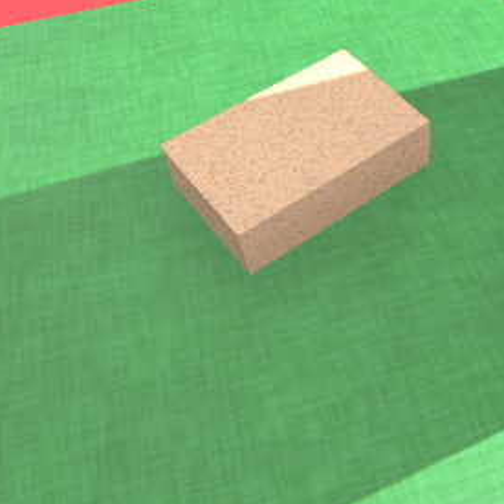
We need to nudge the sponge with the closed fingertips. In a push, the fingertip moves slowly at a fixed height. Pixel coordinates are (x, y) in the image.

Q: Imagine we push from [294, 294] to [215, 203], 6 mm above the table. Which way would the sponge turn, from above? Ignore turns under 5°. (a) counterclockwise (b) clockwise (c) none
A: b
